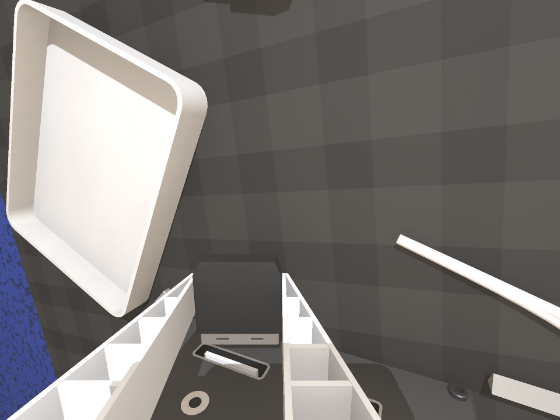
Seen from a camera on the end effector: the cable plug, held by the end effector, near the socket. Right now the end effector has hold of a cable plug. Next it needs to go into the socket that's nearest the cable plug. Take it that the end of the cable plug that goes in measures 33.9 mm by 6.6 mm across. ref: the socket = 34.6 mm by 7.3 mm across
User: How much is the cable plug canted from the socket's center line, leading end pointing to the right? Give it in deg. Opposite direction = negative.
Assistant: 0

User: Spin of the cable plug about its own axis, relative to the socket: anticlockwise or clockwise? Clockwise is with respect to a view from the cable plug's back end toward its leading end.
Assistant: anticlockwise

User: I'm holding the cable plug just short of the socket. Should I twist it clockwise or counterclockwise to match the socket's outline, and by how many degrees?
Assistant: Clockwise, 24 degrees.

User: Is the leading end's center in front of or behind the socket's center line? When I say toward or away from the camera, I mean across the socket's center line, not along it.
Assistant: behind

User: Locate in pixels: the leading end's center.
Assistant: (241, 339)

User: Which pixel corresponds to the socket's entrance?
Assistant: (230, 359)

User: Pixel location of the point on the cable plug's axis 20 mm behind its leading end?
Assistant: (239, 299)

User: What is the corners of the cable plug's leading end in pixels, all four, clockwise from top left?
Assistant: (204, 334), (278, 334), (278, 344), (201, 344)

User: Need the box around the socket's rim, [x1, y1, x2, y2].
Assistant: [193, 343, 268, 378]

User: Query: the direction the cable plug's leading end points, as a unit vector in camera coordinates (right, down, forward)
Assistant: [0.00, 0.97, 0.25]

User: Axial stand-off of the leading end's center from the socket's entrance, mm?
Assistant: 9 mm

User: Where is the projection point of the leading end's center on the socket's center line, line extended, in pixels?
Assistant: (229, 343)

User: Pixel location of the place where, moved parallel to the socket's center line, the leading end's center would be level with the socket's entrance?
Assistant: (241, 356)

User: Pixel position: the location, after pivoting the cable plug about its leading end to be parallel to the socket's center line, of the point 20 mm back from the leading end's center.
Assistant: (239, 299)
